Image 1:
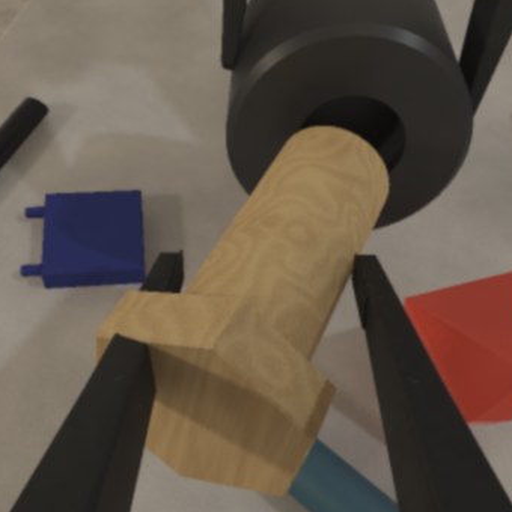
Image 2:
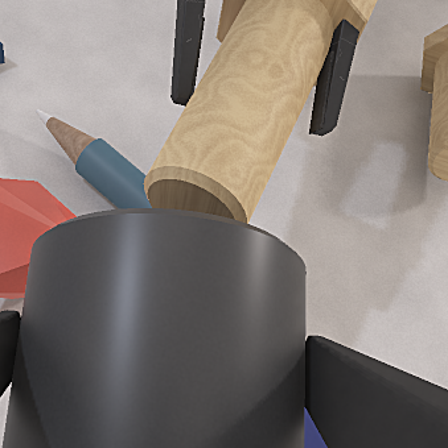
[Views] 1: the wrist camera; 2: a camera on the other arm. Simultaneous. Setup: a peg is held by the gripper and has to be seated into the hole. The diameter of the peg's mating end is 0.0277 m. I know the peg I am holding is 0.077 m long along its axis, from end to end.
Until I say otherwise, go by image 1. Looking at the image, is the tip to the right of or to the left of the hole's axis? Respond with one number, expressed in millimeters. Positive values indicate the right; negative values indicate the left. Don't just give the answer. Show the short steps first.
Tip at [335, 172], hole at [350, 144]
Gap along the axis ≈ 13.7 mm
Pushed straight in, it lands at [332, 140]
Its miss has a component of 17.9 px to the left
Scale that way ≈ 3.93 px/mm
Offset = 17.9 / 3.93 = 4.6 mm
So: -4.6
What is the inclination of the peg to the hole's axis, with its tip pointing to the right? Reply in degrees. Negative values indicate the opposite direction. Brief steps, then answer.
Tip at [335, 172]
50 mm back along its center line: [254, 313]
If it were straight, that would be at [349, 326]
The difference has a component of 93.0 px to the left
At about 5.12 px/mm, that's 93.0 / 5.12 = 18.2 mm
Its tail end leans asin(18.2 / 50) = 21° that way, so its tip points to the right
So: 21
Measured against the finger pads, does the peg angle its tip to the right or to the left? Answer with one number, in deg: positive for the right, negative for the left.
22
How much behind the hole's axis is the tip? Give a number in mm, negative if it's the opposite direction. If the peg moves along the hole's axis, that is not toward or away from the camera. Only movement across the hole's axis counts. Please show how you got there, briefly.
Image 1: tip at [335, 172], hole at [350, 144]
Image 2: tip at [190, 212], hole at [166, 263]
Let g be the gap along the axis, d the offset away from image 1's camera, and s the offset to the right in image 1
s ≈ -4.6 mm
In image 1 it looks 6.0 mm out along the axis: 0.56 g + 0.83 d + 0.02 s = 6.0
In image 2 it looks 12.8 mm out along the axis: 0.94 g - 0.32 d + 0.13 s = 12.8
Solving: g = 13.6 mm, d = -1.9 mm
So: -1.9
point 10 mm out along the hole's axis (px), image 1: [353, 167]
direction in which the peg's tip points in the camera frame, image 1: [0.38, -0.66, 0.65]
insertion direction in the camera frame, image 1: [0.01, -0.71, 0.71]
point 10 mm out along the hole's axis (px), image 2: [169, 224]
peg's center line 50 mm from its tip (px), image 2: [265, 69]
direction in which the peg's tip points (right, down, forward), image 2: [-0.43, 0.85, -0.32]
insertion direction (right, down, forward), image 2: [-0.08, 0.97, -0.25]
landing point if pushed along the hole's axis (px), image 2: [187, 264]
